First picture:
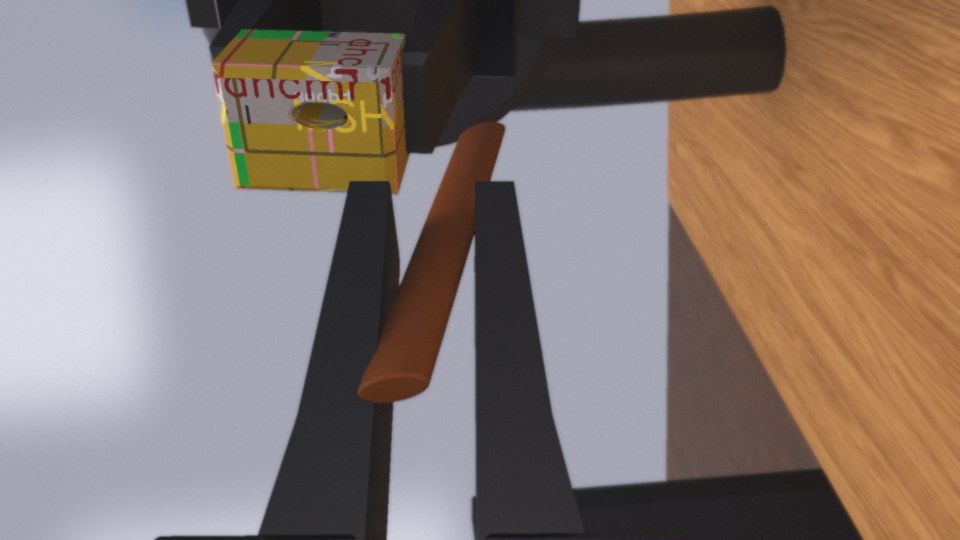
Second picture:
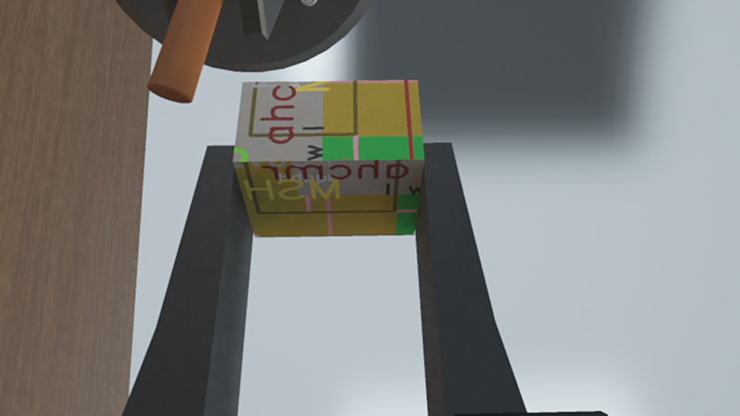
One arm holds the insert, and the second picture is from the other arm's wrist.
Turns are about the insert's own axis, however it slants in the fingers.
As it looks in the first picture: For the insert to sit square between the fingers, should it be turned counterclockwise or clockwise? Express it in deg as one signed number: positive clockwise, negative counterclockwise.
24.1
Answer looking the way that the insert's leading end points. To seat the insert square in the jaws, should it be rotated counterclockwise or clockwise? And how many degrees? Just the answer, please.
24.1° clockwise
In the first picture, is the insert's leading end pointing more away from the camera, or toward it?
away
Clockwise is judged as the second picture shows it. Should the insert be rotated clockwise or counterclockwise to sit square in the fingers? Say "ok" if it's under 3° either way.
counterclockwise
